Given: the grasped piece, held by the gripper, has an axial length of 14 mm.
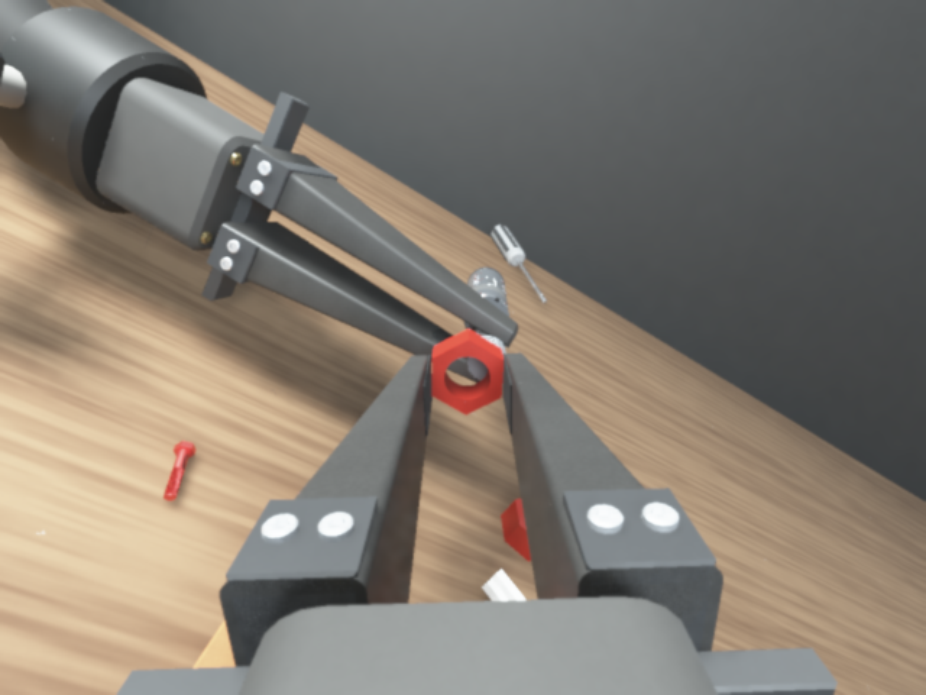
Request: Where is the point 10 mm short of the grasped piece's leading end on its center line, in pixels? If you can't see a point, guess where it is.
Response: (467, 374)
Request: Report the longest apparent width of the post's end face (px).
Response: 37 px
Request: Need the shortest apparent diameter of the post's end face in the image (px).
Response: 34 px
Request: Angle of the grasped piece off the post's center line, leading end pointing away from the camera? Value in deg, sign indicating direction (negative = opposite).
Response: +1
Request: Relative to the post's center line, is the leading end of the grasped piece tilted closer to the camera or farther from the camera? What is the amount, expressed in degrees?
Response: Farther, 1°
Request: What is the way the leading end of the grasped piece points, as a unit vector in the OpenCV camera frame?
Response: [-0.02, -0.32, 0.95]
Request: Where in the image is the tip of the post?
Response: (486, 363)
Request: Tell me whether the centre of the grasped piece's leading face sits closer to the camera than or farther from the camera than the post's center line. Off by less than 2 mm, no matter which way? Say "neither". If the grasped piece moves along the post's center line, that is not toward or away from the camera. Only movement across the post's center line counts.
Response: neither
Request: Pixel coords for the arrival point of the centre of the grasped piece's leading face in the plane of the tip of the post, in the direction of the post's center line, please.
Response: (467, 364)
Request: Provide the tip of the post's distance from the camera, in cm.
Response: 19.8 cm
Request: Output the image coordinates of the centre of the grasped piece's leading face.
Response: (467, 365)
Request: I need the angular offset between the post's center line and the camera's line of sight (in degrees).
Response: 22°
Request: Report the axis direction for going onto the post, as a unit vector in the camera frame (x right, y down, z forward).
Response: [0.02, -0.34, 0.94]
